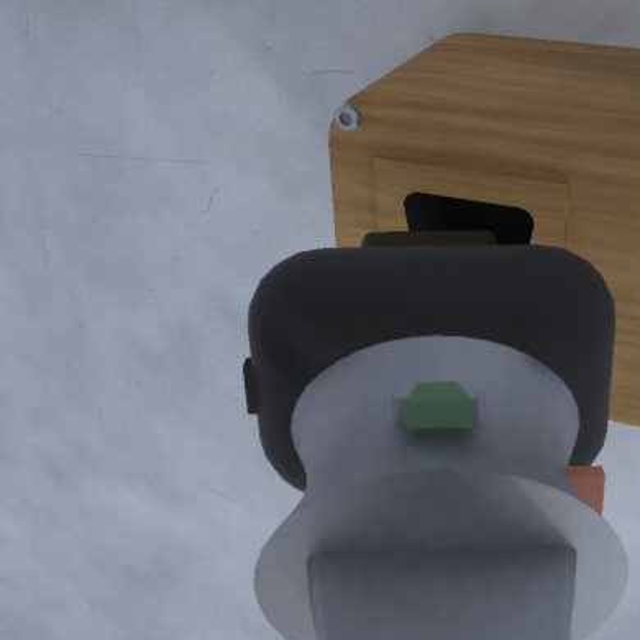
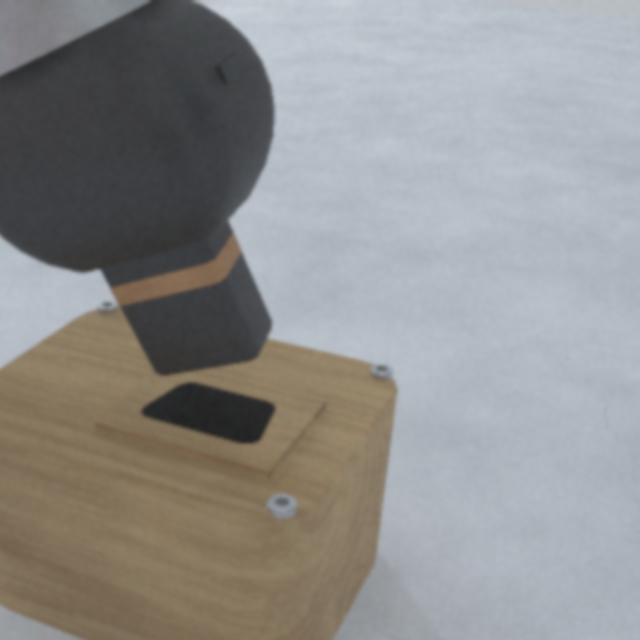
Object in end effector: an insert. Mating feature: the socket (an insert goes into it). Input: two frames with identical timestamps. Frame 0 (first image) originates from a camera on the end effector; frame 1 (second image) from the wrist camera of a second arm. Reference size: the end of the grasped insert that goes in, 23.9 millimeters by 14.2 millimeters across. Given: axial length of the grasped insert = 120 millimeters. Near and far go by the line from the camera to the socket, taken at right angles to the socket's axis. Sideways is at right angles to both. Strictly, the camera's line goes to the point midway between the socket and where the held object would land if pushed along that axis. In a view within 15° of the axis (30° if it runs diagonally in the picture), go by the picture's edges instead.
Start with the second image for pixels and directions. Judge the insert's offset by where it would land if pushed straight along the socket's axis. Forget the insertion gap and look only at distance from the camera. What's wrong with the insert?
Too close to the camera.

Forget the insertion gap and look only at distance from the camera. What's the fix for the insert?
Move it away from the camera.

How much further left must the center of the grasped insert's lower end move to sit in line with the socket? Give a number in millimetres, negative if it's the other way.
+2

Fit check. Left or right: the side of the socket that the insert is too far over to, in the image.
Right

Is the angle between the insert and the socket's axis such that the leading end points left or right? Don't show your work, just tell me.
Right

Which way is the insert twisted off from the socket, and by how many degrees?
Counterclockwise, 2°

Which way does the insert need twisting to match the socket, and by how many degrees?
Clockwise, 2°

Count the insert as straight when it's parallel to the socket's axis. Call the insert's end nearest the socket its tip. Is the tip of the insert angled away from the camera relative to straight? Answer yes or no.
no

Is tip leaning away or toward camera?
toward
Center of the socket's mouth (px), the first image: (467, 239)
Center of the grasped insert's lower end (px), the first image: (429, 266)
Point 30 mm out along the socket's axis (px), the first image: (407, 313)
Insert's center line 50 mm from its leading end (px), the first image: (435, 401)
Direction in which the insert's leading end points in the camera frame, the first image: [-0.05, -0.42, 0.91]
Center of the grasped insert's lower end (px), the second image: (219, 350)
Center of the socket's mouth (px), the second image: (212, 410)
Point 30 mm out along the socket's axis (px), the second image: (209, 268)
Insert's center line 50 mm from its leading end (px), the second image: (91, 84)
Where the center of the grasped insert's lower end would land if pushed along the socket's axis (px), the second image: (220, 414)
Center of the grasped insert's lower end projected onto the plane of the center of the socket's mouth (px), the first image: (456, 233)

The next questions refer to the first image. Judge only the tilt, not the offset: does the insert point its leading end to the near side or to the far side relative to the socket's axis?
Far side

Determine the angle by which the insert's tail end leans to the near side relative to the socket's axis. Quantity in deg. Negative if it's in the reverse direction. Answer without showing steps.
+19

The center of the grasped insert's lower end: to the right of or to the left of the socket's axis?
Left
